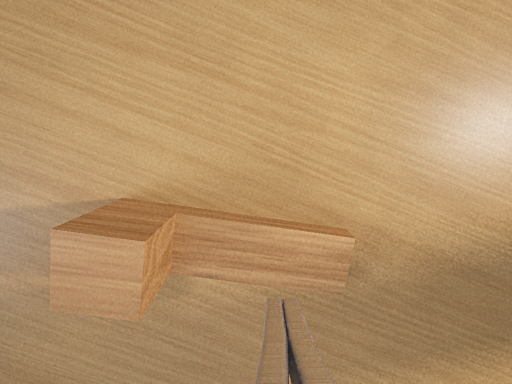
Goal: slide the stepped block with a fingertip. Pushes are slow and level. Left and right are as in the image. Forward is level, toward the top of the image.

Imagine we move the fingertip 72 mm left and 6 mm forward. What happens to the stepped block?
It slides, and turns clockwise by about 5° (seen from above).

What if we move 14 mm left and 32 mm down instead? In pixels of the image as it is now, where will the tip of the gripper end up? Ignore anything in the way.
(251, 278)

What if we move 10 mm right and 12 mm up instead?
(309, 332)
